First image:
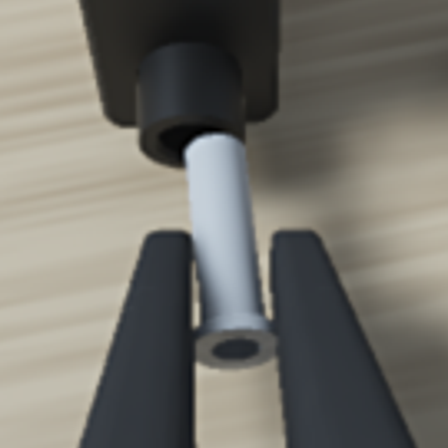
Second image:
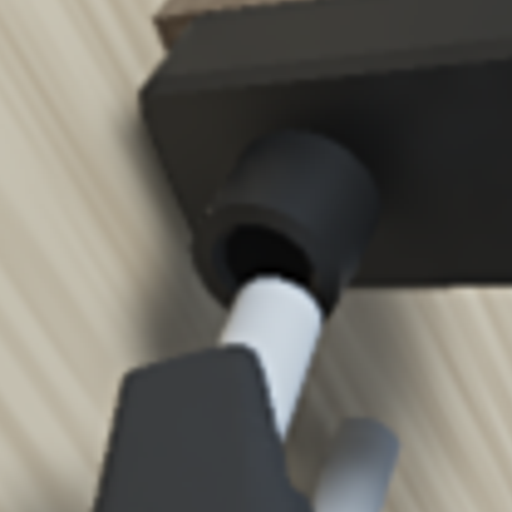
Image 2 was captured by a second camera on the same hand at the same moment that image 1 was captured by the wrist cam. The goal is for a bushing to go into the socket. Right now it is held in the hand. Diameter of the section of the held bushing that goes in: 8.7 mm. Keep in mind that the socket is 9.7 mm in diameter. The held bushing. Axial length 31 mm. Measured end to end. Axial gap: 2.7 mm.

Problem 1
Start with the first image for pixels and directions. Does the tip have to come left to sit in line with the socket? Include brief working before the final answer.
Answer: Tip at (215,153), socket at (191,143)
Gap along the axis ≈ 2.7 mm
Pushed straight in, it lands at (215,137)
Its miss has a component of 23.5 px right
Scale that way ≈ 6.71 px/mm
Offset = 23.5 / 6.71 = 3.5 mm
So: Yes
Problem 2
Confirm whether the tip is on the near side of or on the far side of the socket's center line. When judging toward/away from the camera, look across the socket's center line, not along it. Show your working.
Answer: The first image: tip at (215,153), socket at (191,143)
The second image: tip at (277,314), socket at (264,269)
Let g be the gap along the axis, d the offset away from the first image's camera, and s the offset to the right in the first image
s ≈ 3.5 mm
In the first image it looks 1.5 mm out along the axis: 0.86 g + 0.52 d - 0.01 s = 1.5
In the second image it looks 3.4 mm across the axis (right is positive): -0.76 d + 0.65 s = 3.4
Solving: g = 2.7 mm, d = -1.5 mm
So: Near side
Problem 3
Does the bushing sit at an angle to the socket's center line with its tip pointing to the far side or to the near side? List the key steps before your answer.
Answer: If it were straight, the bushing would be seen about 59° from end-on
It's seen about 54° from end-on
Its rear end leans 59 - 54 = 5° to the near side, so its tip points to the far side
So: Far side
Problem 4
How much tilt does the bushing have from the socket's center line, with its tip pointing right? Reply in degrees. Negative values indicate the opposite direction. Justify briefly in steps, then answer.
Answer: Tip at (215,153)
30 mm back along its center line: (235,342)
If it were straight, that would be at (223,352)
The difference has a component of 11.8 px right
At about 7.76 px/mm, that's 11.8 / 7.76 = 1.5 mm
Its rear end leans asin(1.5 / 30) = 3° that way, so its tip points left
So: -3
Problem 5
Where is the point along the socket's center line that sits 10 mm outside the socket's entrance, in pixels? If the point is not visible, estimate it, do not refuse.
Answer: (193,202)
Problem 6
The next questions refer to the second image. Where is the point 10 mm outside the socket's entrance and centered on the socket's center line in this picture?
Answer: (227,333)
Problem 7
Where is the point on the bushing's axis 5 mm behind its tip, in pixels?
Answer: (265,349)
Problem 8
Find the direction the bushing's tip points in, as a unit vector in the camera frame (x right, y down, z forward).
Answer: [0.33, -0.55, 0.77]
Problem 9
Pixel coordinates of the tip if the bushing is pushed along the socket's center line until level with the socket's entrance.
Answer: (287,297)
